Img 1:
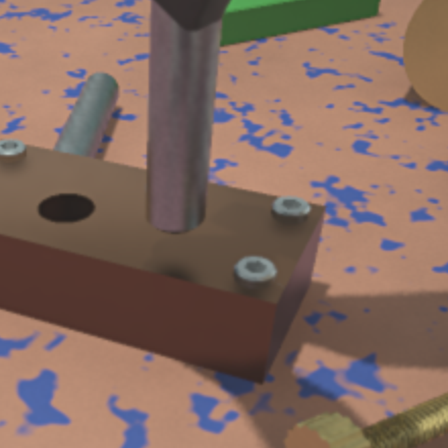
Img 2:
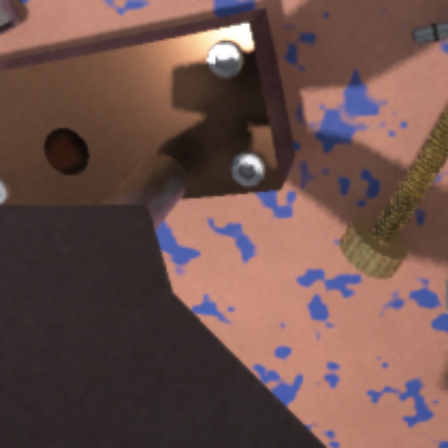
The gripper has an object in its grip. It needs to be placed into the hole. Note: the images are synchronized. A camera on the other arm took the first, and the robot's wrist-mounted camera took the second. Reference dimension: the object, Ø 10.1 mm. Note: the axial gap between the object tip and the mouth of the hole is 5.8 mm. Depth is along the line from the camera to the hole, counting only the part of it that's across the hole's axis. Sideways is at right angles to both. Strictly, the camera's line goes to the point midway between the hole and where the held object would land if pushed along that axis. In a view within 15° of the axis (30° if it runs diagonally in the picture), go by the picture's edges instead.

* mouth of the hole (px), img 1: [66, 207]
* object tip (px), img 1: [174, 221]
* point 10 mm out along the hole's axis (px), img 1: [63, 158]
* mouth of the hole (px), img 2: [66, 151]
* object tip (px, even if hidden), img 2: [164, 176]
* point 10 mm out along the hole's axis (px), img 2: [43, 168]
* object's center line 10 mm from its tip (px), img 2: [146, 197]
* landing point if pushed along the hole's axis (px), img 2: [174, 165]
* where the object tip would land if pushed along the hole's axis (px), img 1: [173, 250]
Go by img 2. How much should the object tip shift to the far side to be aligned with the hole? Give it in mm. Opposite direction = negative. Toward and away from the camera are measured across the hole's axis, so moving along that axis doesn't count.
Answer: 17.3
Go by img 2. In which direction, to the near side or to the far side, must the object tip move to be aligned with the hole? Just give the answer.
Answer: far side
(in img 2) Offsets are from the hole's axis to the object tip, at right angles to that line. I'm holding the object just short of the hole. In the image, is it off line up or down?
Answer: down
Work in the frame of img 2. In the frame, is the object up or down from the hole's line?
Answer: It's down from the line in the frame.
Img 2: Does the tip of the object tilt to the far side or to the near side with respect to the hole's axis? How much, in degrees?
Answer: 0°
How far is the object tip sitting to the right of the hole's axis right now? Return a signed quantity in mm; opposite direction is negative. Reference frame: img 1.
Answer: 19.5
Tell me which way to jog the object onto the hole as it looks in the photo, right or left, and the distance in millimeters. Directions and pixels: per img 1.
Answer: Left, 19.5 millimeters
